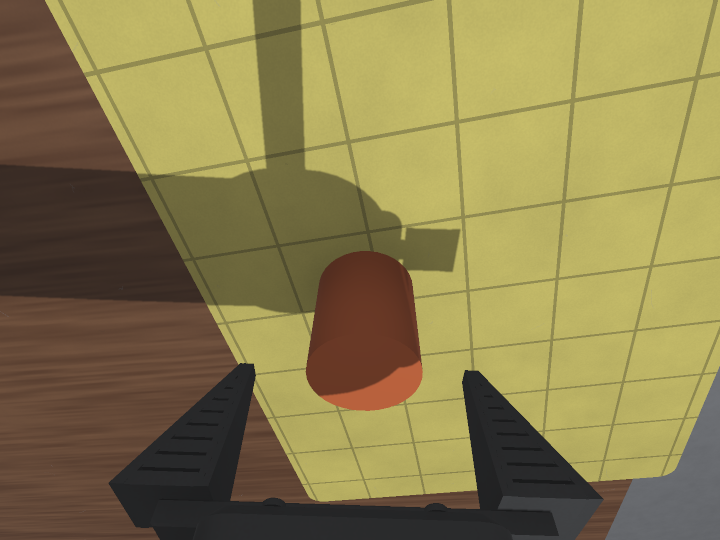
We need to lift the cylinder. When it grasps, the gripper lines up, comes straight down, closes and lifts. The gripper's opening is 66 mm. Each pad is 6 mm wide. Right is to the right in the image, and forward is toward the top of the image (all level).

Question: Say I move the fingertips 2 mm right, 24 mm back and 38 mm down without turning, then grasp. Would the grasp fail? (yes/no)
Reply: no

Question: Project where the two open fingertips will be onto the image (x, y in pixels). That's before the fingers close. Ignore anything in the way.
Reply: (287, 336) and (445, 341)

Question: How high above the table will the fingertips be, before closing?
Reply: 34 mm
